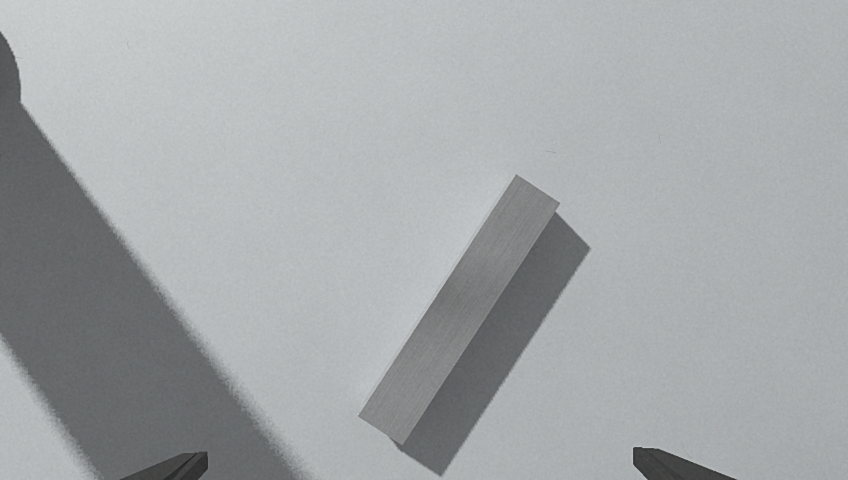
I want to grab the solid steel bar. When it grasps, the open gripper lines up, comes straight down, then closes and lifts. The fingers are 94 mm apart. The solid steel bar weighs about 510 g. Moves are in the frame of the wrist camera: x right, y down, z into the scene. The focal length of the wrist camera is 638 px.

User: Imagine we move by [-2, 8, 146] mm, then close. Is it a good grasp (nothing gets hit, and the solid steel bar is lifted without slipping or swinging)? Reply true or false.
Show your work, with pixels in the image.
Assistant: Open fingertips: [314, 366] and [522, 364]
Their height above the table: 13 mm
Way in: clear.
The fingers overlap it by 9 mm from their tips.
Width at the pads: 30 mm
Once gripped, the pads press on it about 35° from head-on.
Weight: about 510 g
Center of mass: [457, 306], 31 mm horizontally from the middle of where it's gripped
That's more twist than the pads can resist.
Answer: false
